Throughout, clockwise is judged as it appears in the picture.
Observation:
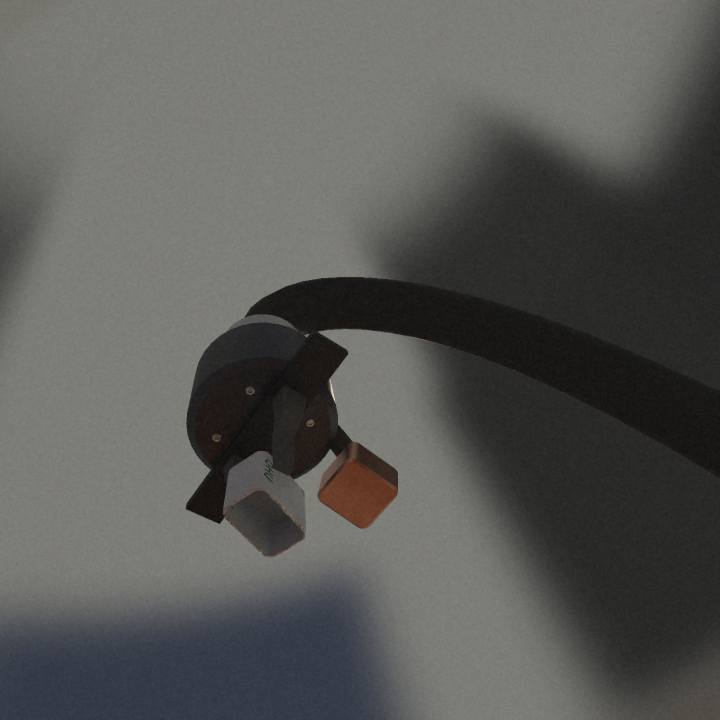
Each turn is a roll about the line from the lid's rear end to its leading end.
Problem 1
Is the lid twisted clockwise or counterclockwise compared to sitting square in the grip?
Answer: clockwise
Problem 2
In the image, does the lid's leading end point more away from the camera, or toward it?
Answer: toward
